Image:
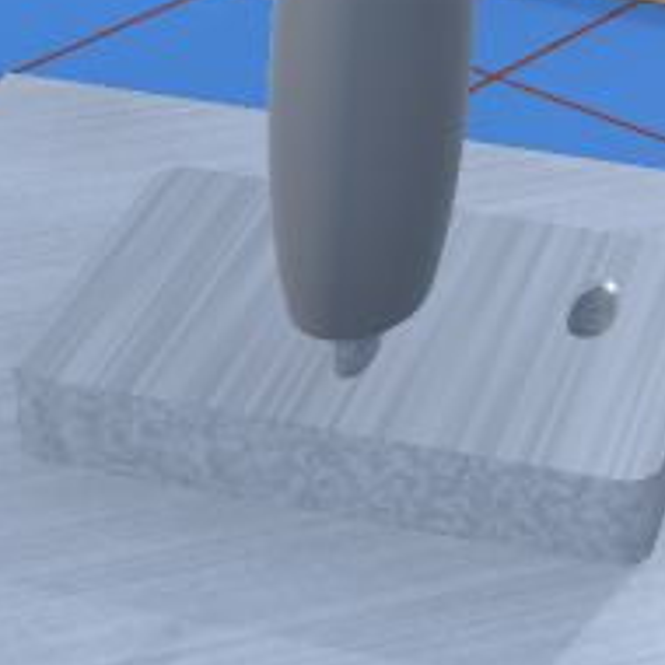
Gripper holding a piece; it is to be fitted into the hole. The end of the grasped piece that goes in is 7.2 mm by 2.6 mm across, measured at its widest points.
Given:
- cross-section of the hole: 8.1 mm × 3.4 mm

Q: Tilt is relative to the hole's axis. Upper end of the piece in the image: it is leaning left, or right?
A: right
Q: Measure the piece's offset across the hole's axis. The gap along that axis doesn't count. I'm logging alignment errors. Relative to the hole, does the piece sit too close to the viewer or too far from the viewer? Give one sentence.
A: It sits too close to the viewer.
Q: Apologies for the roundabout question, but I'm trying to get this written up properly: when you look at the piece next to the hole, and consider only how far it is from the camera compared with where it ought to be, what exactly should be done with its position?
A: Move it farther from the camera
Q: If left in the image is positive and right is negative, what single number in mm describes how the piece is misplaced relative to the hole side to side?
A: +16.9 mm
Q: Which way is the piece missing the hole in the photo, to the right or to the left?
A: It's missing it to the left.
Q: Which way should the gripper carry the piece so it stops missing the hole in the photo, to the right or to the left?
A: It should carry it to the right.
